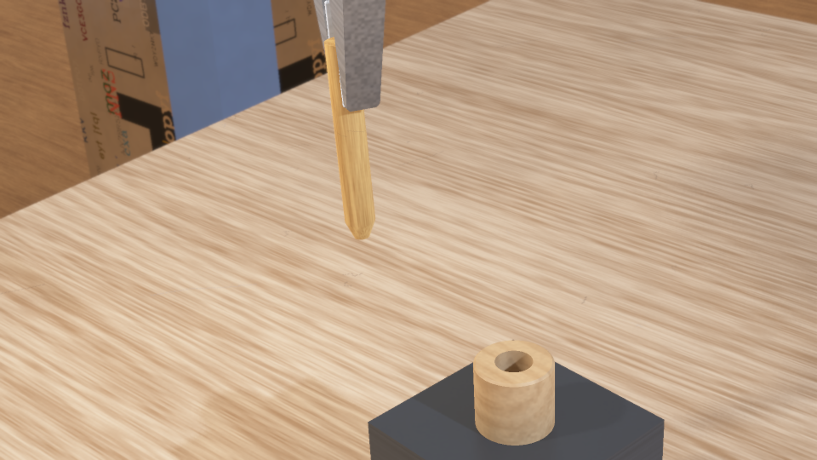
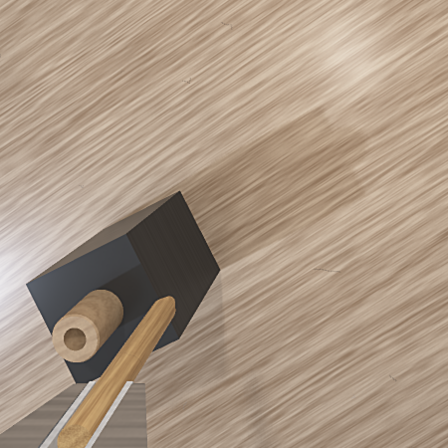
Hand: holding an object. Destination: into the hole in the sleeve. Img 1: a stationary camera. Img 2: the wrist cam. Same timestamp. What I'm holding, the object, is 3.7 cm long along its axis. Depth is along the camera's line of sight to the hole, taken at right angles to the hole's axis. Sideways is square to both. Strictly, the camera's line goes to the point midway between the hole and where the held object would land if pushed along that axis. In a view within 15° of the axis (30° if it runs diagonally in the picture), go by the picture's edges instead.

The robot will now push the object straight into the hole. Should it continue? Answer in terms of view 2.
No. Swing the object's tail end 2.7° away from the camera, pivoting on its tip. Shift the object 12 mm left and 34 mm away from the camera. Then slide it straight in.
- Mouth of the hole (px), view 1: [513, 361]
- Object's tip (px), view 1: [362, 236]
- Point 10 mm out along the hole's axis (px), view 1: [512, 310]
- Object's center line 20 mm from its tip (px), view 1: [350, 133]
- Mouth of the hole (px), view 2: [74, 339]
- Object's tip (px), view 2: [169, 301]
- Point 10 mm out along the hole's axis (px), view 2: [48, 367]
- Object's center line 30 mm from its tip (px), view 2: [100, 404]
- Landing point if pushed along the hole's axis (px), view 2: [187, 277]
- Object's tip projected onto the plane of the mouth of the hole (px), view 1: [366, 287]
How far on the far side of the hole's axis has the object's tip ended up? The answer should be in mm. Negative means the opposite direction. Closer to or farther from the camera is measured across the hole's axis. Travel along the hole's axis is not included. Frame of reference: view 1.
+26
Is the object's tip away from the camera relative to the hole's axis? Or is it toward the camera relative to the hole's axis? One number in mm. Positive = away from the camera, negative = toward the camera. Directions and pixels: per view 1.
+26
